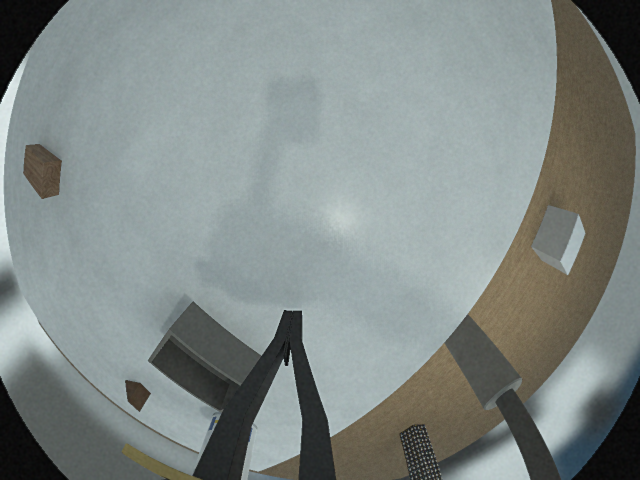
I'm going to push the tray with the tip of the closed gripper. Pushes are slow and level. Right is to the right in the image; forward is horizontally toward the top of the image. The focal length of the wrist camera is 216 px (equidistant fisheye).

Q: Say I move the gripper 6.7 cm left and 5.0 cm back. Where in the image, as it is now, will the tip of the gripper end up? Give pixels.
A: (224, 353)

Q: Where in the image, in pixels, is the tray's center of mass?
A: (207, 361)

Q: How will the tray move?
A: It slides along with almost no turn.
